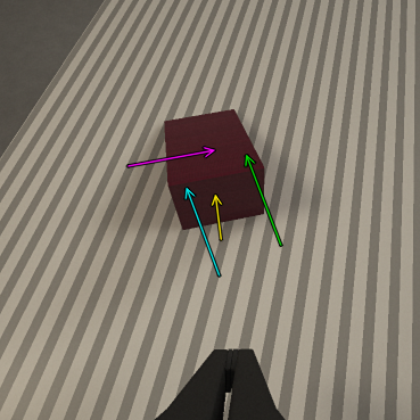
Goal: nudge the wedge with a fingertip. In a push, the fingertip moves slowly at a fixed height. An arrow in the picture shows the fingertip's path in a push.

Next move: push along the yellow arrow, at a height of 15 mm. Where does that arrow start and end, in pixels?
From [221, 239] to [215, 195]

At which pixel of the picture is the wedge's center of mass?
[211, 166]

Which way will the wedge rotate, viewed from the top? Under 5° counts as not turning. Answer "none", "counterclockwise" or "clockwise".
none
